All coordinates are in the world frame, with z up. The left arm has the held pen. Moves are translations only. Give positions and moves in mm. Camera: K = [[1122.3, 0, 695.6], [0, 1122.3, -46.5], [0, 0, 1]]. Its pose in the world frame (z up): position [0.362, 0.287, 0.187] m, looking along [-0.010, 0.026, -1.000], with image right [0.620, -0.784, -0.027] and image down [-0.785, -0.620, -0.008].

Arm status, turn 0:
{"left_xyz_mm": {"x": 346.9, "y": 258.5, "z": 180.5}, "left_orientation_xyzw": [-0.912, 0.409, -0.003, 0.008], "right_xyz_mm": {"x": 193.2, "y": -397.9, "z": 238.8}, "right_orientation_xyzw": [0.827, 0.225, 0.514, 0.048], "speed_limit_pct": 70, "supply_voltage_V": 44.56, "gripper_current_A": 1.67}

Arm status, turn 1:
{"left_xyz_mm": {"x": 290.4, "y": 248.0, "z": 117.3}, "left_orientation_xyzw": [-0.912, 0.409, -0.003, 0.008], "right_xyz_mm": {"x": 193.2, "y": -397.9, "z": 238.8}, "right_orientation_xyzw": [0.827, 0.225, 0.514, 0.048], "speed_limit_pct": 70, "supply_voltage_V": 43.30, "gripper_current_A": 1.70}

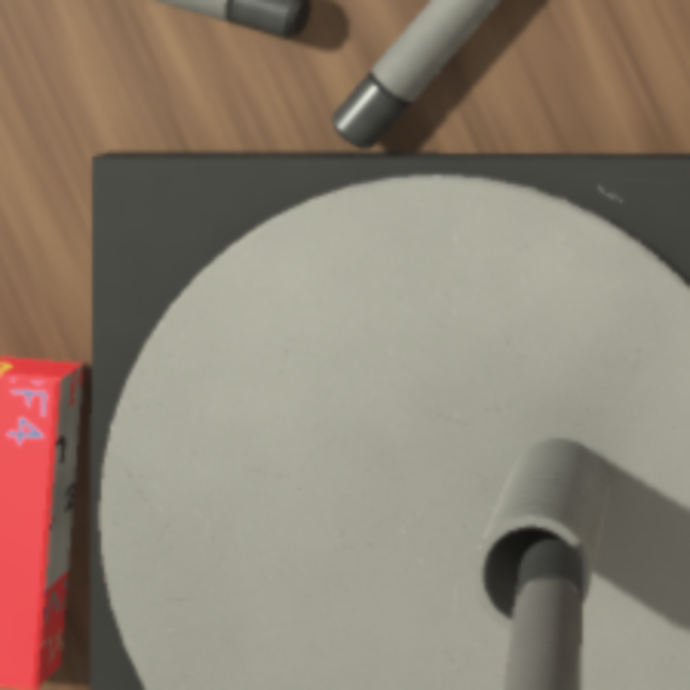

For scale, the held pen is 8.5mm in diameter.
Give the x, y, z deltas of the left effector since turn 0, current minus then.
{"x": -56.5, "y": -10.5, "z": -63.2}
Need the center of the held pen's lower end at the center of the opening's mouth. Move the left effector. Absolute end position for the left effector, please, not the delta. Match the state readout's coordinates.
{"x": 285.9, "y": 248.8, "z": 113.7}
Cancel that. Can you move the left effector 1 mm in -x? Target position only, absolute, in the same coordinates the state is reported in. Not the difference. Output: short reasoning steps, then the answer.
Now at {"x": 290.4, "y": 248.0, "z": 117.3}
Move by {"x": -1.0, "y": 0.0, "z": 0.0}
x: 290.4 - 1.0 = 289.4
y: 248.0 + 0.0 = 248.0
z: 117.3 + 0.0 = 117.3
=> {"x": 289.4, "y": 248.0, "z": 117.3}
